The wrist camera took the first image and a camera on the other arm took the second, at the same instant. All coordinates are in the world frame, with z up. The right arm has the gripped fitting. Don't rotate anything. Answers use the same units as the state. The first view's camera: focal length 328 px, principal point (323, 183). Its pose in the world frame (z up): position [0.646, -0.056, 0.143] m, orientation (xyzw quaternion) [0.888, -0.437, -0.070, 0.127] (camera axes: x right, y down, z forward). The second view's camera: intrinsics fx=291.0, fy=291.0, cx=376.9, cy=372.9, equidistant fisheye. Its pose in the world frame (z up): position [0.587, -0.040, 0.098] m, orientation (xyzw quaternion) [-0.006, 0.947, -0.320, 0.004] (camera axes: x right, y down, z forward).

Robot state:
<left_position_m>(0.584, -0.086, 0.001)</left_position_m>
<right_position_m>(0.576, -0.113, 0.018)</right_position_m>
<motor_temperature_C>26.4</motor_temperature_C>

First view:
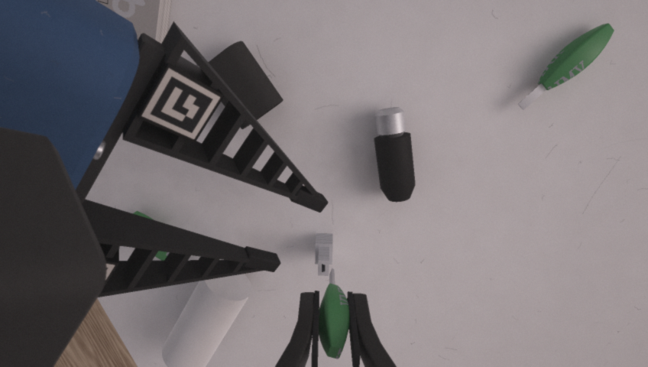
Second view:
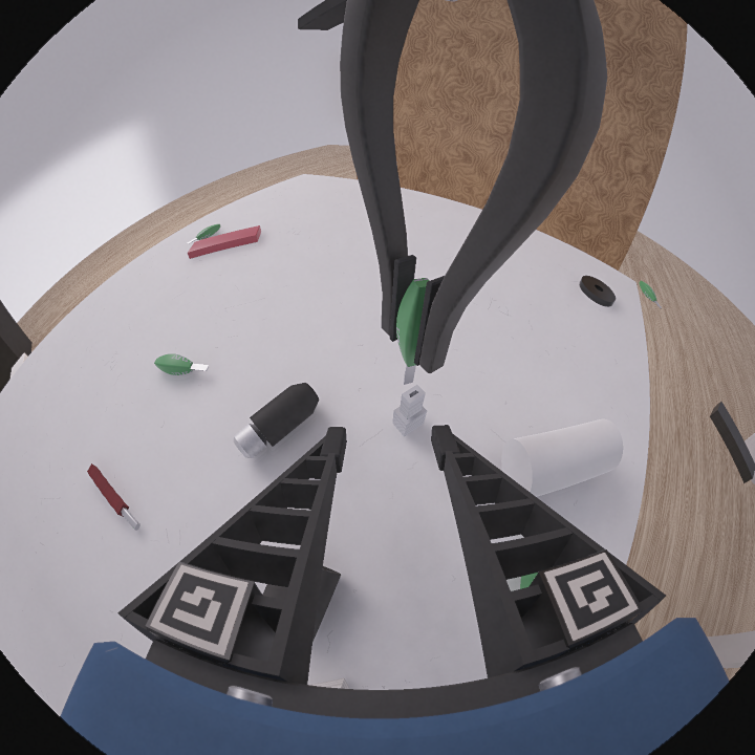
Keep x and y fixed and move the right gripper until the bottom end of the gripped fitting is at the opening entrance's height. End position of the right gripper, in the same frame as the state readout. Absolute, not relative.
(0.576, -0.113, 0.014)
